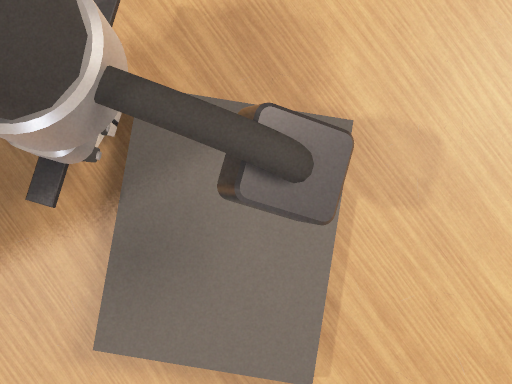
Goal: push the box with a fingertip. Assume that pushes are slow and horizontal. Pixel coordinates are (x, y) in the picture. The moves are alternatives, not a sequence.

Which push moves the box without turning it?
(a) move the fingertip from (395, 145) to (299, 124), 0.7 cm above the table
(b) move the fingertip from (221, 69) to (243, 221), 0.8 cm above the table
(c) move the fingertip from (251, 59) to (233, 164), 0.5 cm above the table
(c)

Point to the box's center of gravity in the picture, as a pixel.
(225, 234)

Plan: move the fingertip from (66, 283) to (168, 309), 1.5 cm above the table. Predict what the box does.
It slides, and turns counterclockwise by about 15° (seen from above).

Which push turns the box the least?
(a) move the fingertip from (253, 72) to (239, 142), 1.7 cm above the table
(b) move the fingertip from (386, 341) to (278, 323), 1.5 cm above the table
(a)

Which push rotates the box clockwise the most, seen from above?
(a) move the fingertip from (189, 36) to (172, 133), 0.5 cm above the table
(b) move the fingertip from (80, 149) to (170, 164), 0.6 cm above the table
(b)
